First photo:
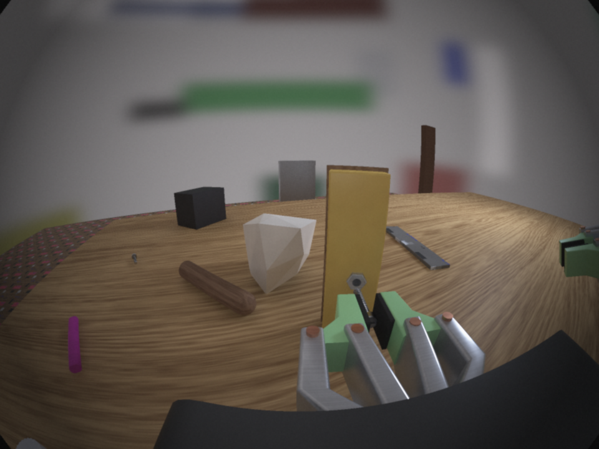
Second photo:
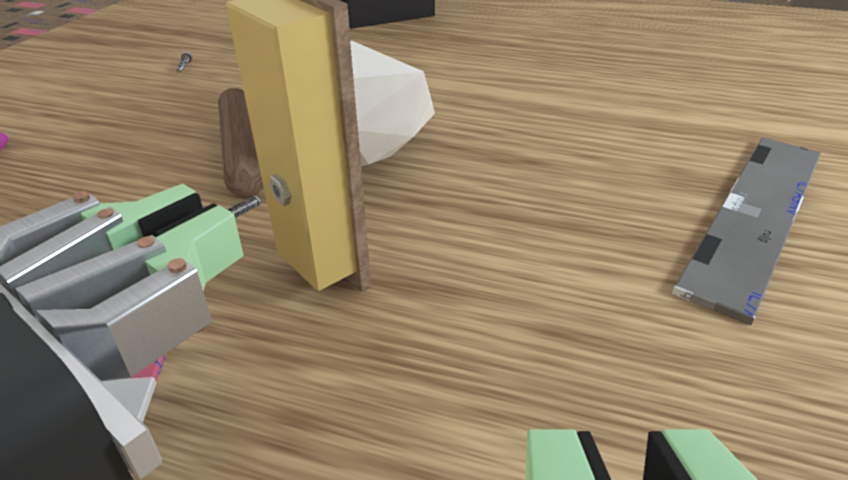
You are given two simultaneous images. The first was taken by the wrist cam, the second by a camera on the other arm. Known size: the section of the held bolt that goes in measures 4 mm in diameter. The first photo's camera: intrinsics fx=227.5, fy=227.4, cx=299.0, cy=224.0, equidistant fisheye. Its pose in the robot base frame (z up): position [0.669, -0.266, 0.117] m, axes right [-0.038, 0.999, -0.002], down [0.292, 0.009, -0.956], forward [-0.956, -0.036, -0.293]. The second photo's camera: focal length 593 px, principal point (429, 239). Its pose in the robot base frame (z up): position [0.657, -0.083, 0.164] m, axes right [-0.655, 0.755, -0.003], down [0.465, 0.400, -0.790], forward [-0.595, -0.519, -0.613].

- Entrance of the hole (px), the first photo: (356, 282)
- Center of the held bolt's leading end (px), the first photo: (356, 290)
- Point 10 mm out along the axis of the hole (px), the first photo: (357, 292)
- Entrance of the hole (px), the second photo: (276, 191)
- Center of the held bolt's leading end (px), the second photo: (256, 200)
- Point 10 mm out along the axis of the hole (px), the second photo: (250, 202)
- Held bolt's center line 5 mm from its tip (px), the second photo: (245, 206)
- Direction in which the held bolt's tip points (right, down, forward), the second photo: [0.63, -0.47, 0.62]
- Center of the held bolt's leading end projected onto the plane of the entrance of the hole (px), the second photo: (276, 192)
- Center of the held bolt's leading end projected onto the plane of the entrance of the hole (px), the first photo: (356, 283)
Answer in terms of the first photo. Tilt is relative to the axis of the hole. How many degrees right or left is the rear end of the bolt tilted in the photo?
11° right.
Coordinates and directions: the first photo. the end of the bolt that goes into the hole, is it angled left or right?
left
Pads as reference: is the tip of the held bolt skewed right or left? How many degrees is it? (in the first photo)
Unclear from this view: somewhere between 15 deg left and 24 deg right. I'd look again from closer, or from another side.
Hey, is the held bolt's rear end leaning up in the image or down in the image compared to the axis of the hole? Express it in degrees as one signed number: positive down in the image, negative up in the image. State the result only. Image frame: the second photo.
+5
